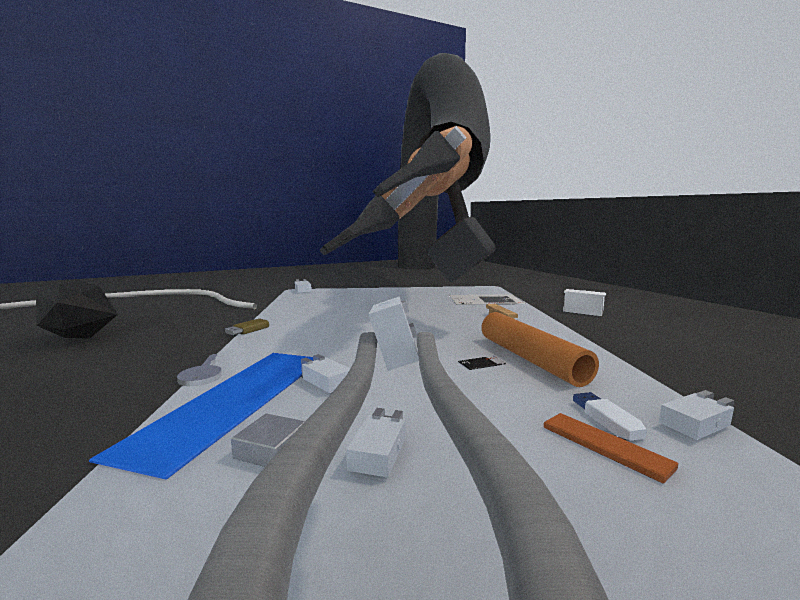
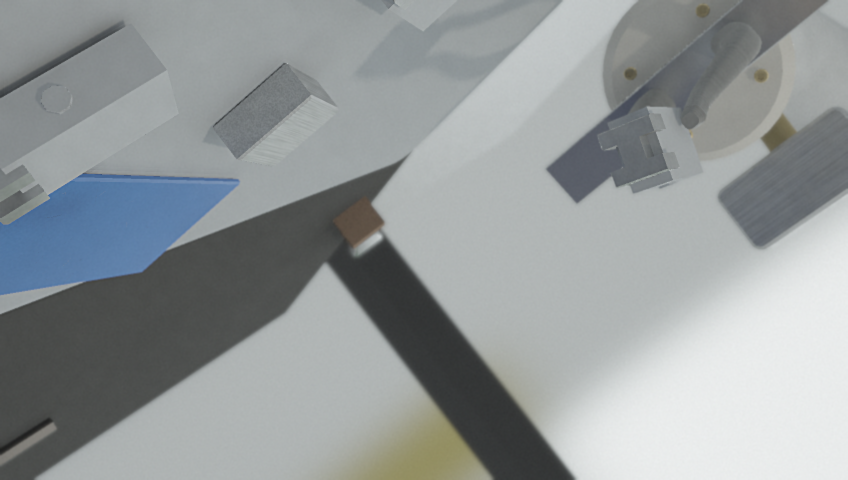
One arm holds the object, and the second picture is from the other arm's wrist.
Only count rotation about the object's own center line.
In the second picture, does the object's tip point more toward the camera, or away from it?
toward
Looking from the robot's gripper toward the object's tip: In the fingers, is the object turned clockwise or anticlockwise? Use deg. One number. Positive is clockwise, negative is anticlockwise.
-18
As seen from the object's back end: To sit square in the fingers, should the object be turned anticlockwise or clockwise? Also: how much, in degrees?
clockwise, 18 deg
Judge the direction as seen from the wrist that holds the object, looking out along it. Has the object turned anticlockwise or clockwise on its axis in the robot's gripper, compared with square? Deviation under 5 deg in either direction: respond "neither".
anticlockwise
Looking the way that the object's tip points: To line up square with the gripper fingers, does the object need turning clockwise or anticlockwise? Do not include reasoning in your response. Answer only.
clockwise
